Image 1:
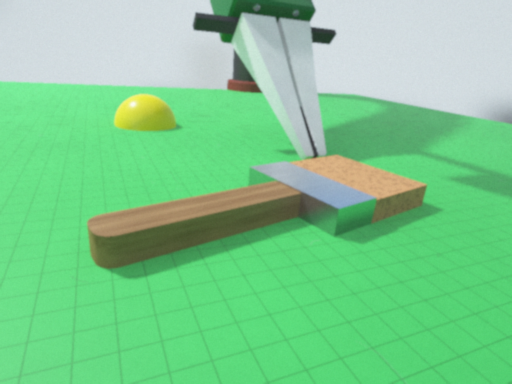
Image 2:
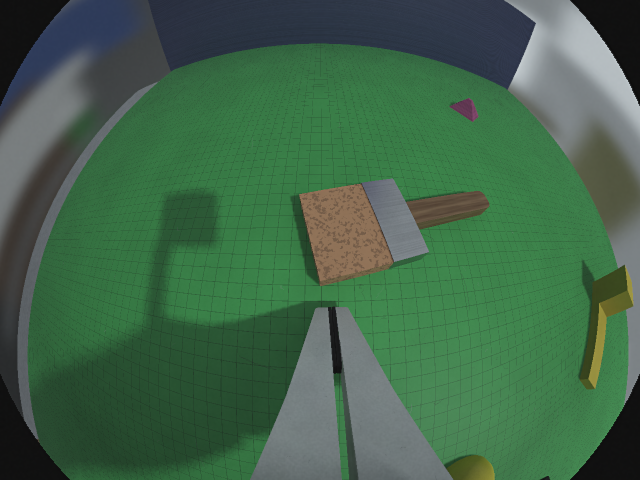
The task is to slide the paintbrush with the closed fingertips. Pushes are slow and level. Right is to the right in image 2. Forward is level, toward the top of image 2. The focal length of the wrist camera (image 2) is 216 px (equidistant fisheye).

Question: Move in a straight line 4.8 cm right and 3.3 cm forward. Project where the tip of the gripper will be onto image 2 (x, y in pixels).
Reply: (405, 255)

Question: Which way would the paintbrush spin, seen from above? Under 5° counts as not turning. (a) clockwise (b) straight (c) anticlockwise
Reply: b
